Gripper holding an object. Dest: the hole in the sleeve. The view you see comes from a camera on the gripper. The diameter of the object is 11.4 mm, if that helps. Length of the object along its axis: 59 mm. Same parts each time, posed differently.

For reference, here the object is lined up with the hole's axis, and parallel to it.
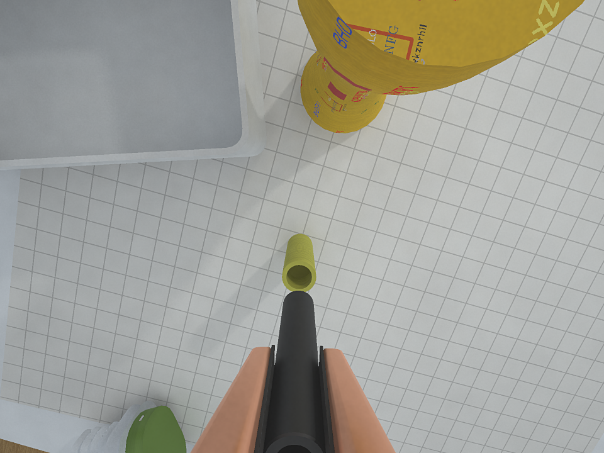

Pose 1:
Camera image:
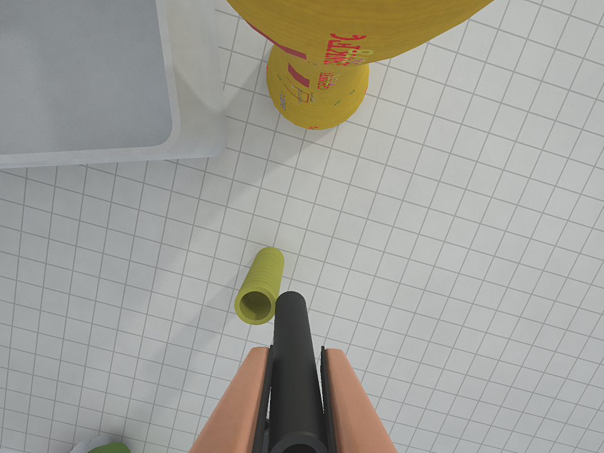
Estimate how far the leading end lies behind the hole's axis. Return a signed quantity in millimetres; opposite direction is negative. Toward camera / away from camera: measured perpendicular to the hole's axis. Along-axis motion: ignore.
-3
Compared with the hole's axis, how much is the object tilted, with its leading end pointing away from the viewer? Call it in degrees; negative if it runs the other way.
1.0
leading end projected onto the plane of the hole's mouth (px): (290, 304)
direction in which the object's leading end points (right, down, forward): [-0.06, -0.21, 0.98]

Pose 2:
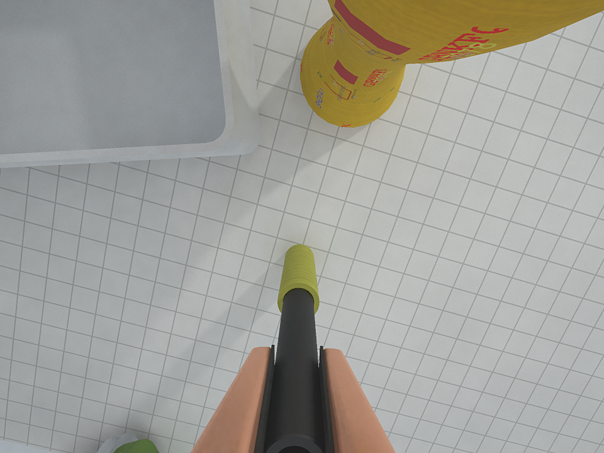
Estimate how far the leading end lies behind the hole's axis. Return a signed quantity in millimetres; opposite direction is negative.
0
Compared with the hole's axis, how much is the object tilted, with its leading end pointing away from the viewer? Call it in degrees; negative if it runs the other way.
-0.4
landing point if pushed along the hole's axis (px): (298, 302)
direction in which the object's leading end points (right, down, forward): [0.00, -0.22, 0.97]

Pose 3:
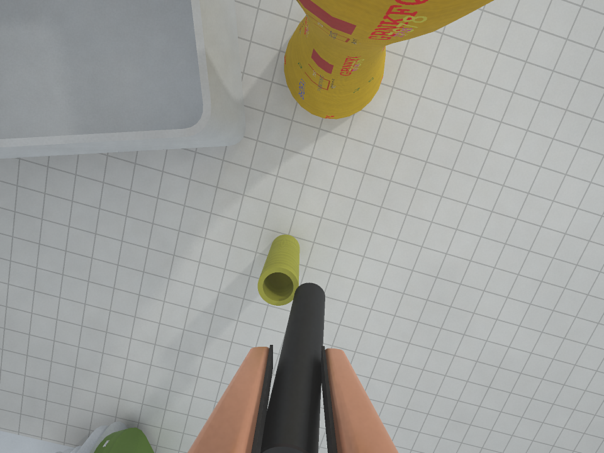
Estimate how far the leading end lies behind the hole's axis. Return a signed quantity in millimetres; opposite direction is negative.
1
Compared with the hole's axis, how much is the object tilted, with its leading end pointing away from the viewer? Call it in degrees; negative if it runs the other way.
-5.9
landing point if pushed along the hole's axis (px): (309, 290)
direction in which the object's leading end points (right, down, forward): [0.10, -0.31, 0.95]

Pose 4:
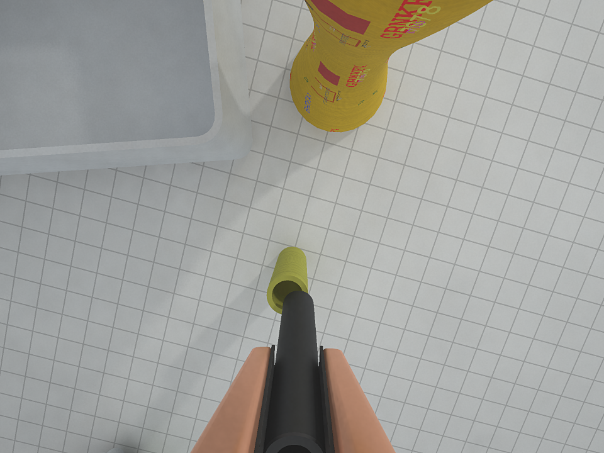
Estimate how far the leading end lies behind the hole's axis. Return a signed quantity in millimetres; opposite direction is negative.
2
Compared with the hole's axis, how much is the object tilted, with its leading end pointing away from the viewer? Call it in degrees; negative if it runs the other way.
-4.3
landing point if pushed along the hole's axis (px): (298, 302)
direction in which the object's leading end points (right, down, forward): [0.00, -0.21, 0.98]

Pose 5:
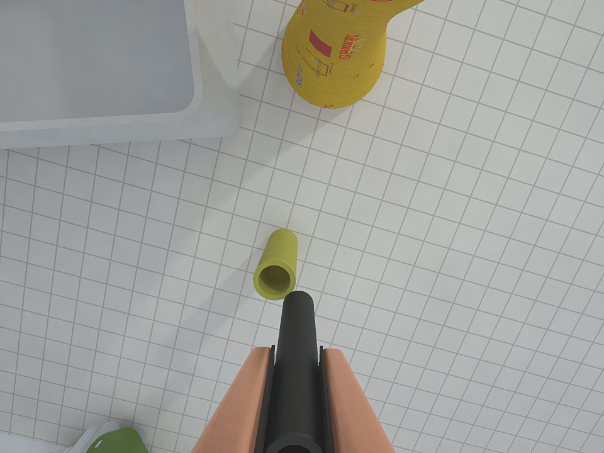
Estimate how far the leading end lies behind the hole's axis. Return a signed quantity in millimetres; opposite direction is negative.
8
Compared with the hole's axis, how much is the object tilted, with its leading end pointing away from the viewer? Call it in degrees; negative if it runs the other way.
0.0
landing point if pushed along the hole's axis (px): (298, 303)
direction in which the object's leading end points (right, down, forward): [0.00, -0.21, 0.98]

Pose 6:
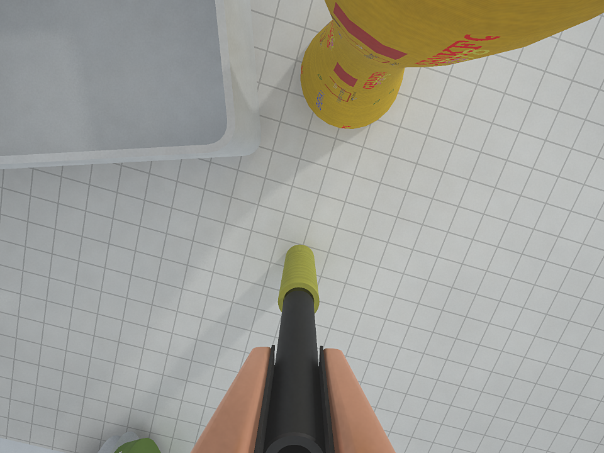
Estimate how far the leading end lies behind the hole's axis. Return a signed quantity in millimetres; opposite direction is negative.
0
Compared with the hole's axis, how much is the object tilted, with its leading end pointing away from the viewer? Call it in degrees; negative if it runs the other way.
0.0
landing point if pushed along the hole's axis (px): (298, 301)
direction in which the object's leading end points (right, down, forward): [0.00, -0.21, 0.98]

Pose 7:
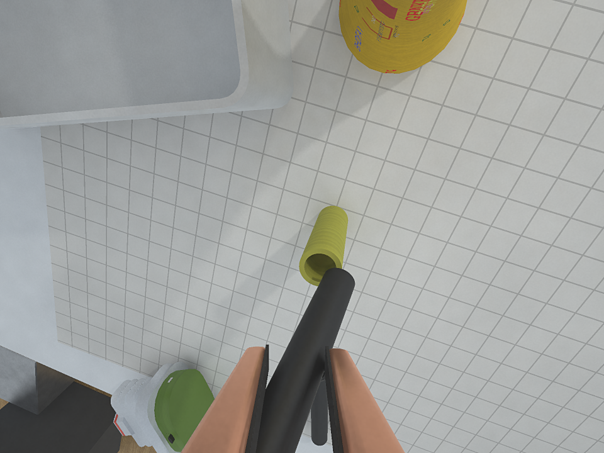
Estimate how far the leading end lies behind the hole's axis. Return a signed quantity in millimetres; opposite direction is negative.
1
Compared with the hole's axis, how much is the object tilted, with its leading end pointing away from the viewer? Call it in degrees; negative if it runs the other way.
-11.4
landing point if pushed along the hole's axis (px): (339, 275)
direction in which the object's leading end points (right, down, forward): [0.37, -0.49, 0.79]
